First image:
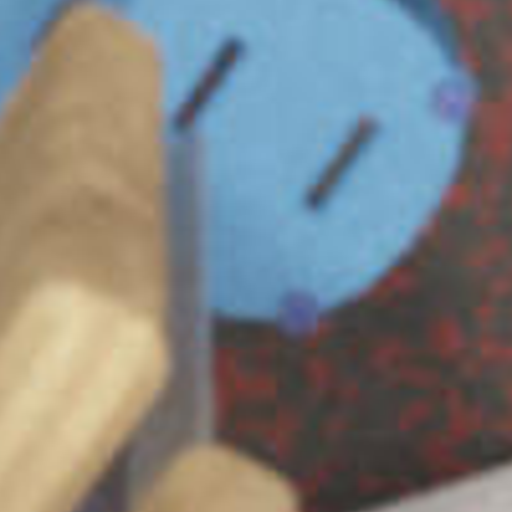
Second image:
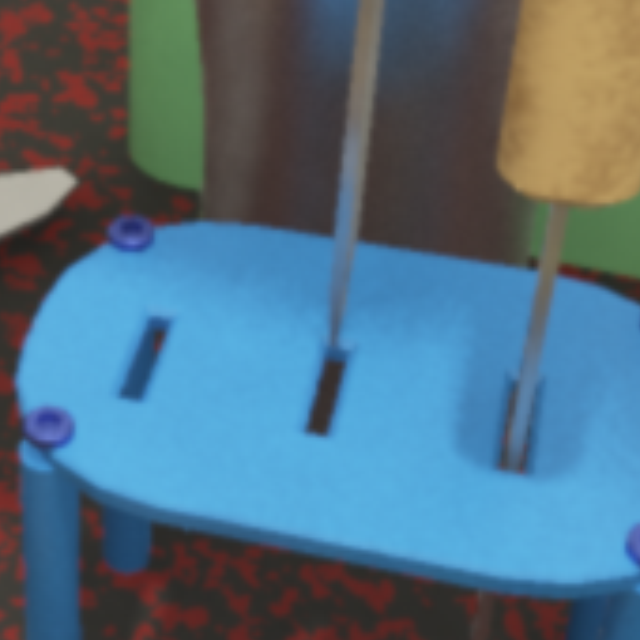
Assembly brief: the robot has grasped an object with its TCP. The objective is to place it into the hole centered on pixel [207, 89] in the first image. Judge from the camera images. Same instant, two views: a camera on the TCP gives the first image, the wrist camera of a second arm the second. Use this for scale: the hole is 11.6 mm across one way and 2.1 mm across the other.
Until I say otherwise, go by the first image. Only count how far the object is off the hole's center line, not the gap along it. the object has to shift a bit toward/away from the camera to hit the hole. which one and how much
toward, 5.5 mm
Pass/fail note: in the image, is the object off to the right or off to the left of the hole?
Off to the left
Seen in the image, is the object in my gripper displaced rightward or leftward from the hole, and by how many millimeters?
Leftward, 3.4 mm
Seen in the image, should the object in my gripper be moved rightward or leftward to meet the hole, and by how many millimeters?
Rightward, 3.4 mm
